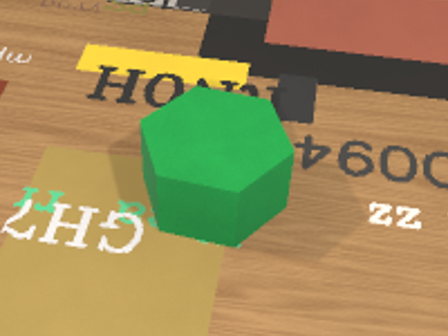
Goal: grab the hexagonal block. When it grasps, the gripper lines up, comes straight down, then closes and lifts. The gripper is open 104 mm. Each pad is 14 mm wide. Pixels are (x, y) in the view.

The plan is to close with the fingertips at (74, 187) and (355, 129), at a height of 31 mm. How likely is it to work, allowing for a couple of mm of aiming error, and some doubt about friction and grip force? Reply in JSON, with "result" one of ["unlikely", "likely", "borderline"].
{"result": "borderline"}
